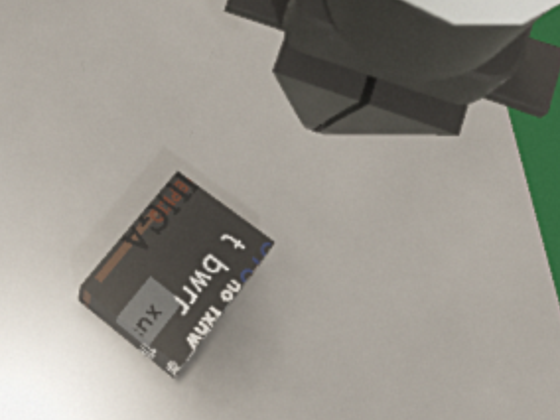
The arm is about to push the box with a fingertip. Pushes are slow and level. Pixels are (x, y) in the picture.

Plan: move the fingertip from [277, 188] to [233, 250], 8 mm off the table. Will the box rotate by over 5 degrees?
Yes.
